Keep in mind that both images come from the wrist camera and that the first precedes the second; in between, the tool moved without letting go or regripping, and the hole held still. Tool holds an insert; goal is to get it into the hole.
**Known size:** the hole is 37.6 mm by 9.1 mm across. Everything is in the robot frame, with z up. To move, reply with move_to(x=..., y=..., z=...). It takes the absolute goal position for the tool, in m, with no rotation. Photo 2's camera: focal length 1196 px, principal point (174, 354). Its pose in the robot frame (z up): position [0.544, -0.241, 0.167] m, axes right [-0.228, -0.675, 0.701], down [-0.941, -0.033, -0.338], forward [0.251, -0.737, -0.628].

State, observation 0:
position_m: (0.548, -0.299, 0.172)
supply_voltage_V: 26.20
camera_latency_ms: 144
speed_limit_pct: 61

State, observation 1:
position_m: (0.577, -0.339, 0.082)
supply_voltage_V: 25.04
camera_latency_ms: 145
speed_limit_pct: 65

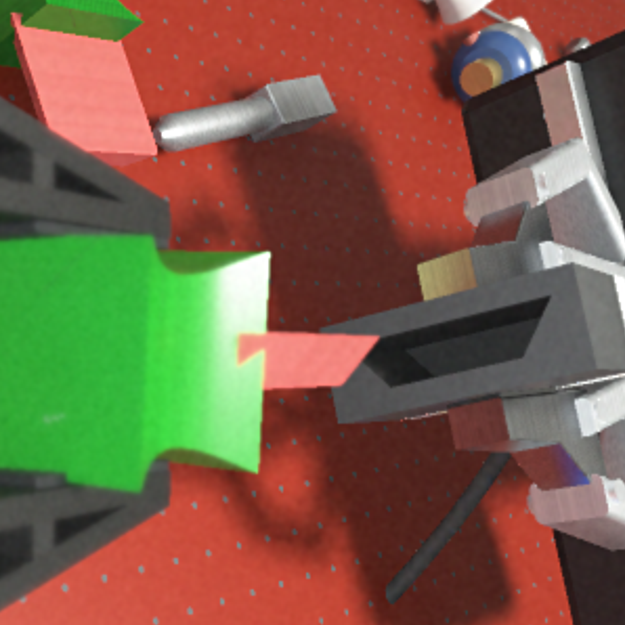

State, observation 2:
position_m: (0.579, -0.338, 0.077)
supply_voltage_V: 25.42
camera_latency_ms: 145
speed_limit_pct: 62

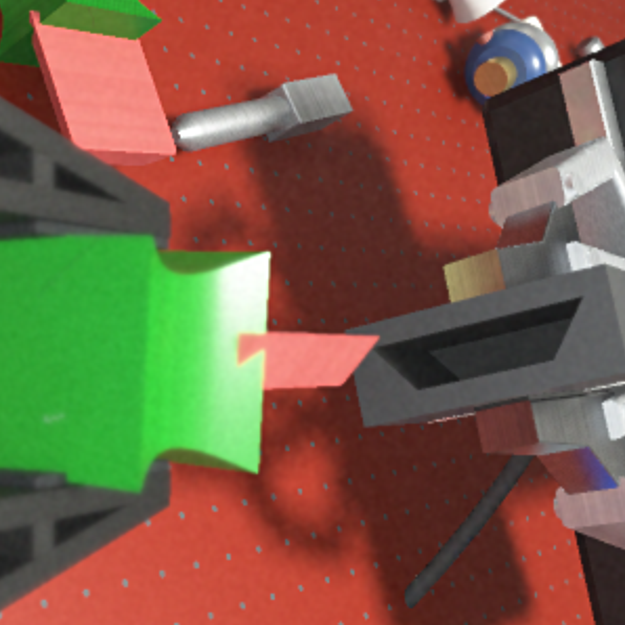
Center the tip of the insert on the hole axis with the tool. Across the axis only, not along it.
move_to(x=0.577, y=-0.340, z=0.088)
